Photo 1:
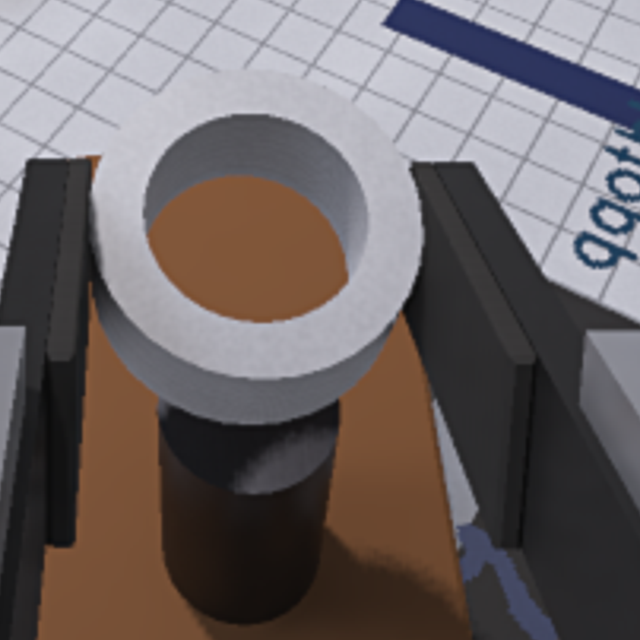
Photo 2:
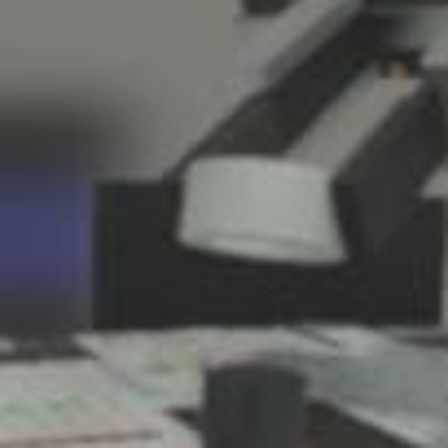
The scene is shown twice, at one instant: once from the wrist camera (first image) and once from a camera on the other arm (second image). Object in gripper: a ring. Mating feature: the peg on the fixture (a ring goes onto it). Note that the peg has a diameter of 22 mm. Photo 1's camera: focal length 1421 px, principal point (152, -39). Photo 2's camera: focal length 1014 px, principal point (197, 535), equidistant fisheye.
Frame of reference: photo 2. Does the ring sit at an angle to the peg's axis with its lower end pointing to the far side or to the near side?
Near side
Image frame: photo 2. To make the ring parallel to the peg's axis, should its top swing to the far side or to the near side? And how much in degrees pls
Near side, 11°
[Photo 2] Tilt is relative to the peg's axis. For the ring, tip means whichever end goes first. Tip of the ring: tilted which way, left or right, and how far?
4° to the left
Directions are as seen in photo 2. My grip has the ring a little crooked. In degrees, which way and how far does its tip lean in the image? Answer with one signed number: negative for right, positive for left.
4°
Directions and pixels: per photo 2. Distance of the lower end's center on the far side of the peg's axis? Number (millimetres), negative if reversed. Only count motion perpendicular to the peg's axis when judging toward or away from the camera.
-1.8
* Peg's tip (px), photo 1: (248, 405)
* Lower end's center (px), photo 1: (244, 270)
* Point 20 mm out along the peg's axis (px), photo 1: (254, 314)
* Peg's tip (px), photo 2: (254, 374)
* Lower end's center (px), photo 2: (261, 247)
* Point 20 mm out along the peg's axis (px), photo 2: (258, 279)
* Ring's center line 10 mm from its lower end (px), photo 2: (267, 199)
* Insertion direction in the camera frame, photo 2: [-0.03, 0.94, 0.35]
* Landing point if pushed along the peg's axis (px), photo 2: (256, 376)
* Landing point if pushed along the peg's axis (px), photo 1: (238, 395)
